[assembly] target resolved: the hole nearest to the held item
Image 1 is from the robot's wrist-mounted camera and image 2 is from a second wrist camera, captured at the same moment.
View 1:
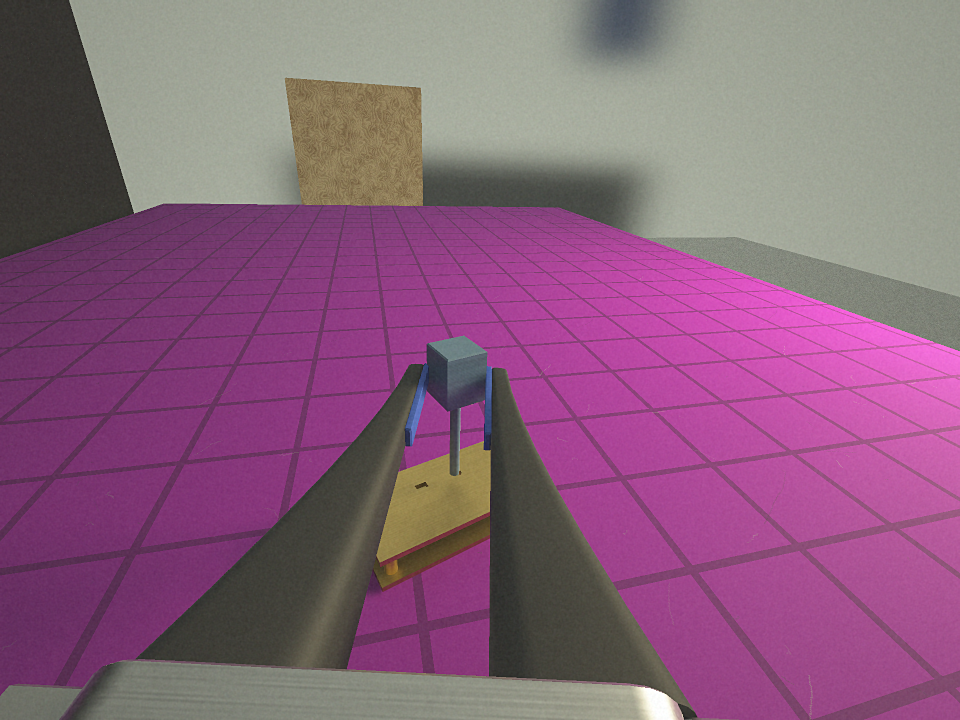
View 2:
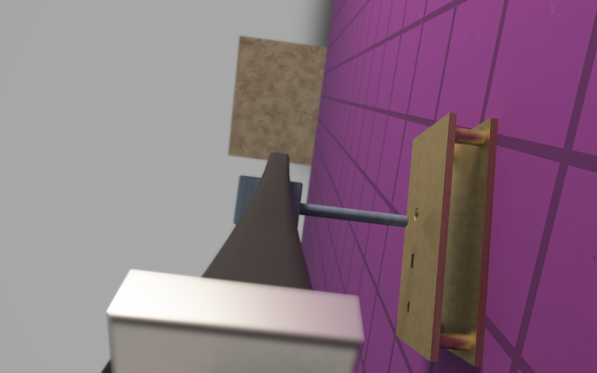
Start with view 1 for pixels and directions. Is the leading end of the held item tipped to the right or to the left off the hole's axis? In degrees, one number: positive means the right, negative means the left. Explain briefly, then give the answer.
Leading end at (454, 473)
50 mm back along its center line: (456, 367)
If it were straight, that would be at (456, 367)
The difference has a component of 0.0 px to the left
At about 2.75 px/mm, that's 0.0 / 2.75 = 0.0 mm
Its rear end leans asin(0.0 / 50) = 0° that way
Answer: 0

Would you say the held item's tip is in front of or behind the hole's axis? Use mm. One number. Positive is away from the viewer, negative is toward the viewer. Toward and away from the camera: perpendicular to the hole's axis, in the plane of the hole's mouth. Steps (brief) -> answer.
View 1: leading end at (454, 473), hole at (455, 472)
View 2: leading end at (407, 221), hole at (416, 214)
Let g be the gap along the axis, d the offset away from view 1's camera, and s the offset to the right in view 1
s ≈ -0.7 mm
In view 1 it looks -0.3 mm out along the axis: 0.75 g + 0.66 d = -0.3
In view 2 it looks 2.8 mm out along the axis: 0.96 g + 0.26 d - 0.12 s = 2.8
Solving: g = 4.3 mm, d = -5.3 mm
Answer: -5.3
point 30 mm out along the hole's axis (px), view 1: (457, 414)
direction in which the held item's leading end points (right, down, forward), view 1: [-0.04, 0.89, 0.45]
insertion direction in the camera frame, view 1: [-0.04, 0.89, 0.45]
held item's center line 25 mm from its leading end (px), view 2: (335, 213)
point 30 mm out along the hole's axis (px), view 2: (332, 204)
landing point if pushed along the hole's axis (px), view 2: (419, 223)
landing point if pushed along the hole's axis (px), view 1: (454, 481)
